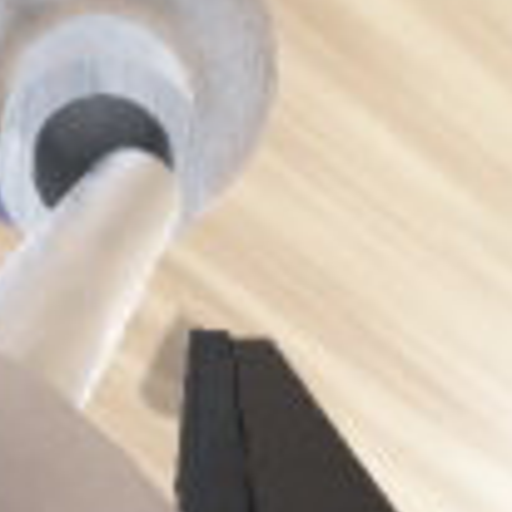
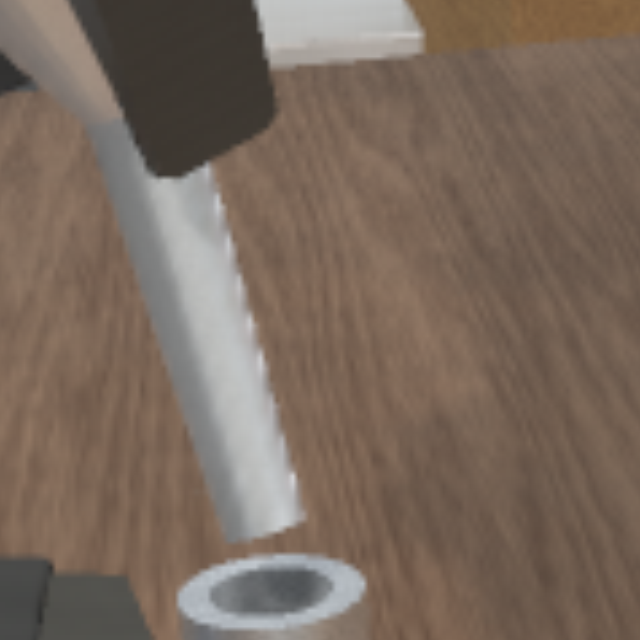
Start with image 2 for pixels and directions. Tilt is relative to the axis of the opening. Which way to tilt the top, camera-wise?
Toward the camera.

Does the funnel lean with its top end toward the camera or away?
away

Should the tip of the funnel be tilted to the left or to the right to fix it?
The tip should be tilted to the left.

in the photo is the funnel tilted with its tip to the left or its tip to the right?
right

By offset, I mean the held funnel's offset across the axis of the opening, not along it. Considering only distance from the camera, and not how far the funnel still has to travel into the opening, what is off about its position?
It is too close to the camera

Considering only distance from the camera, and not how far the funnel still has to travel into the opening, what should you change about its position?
Move it farther from the camera

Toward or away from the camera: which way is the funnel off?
Toward the camera
